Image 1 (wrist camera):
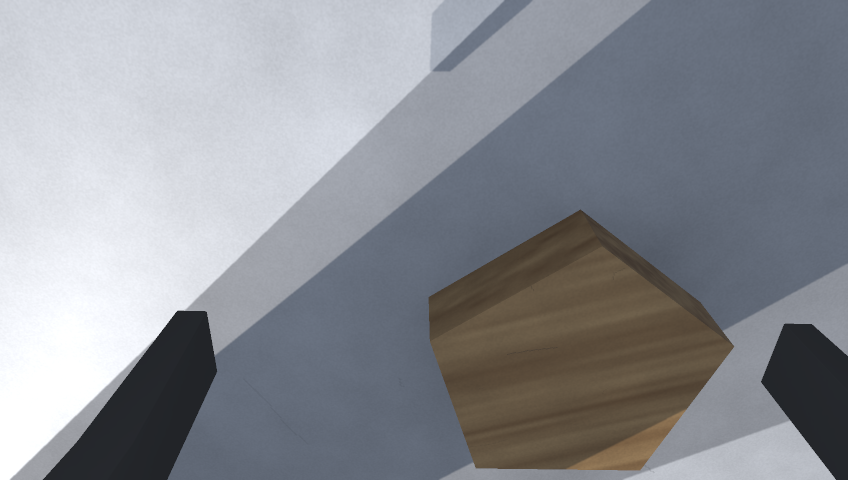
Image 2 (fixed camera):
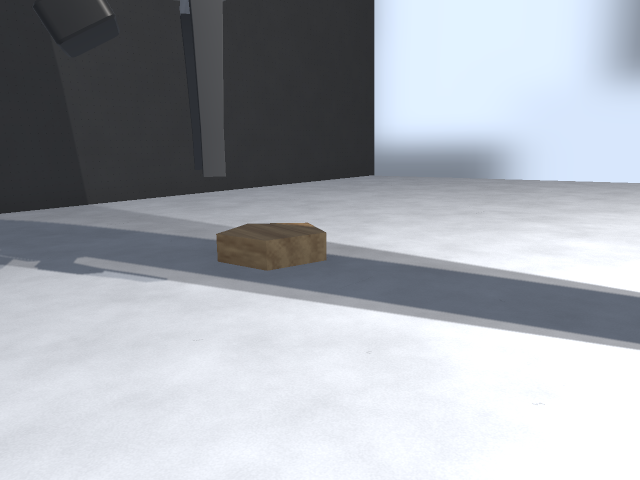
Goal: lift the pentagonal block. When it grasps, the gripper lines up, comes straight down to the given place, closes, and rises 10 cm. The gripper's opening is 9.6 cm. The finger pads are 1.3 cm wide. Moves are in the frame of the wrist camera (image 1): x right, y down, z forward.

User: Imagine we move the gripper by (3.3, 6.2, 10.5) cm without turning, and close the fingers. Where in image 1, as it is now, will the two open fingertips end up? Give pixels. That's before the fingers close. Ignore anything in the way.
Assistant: (416, 465) and (686, 469)

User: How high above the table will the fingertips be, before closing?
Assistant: 0.7 cm

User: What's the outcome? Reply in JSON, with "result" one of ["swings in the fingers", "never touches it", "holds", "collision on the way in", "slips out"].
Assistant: {"result": "never touches it"}
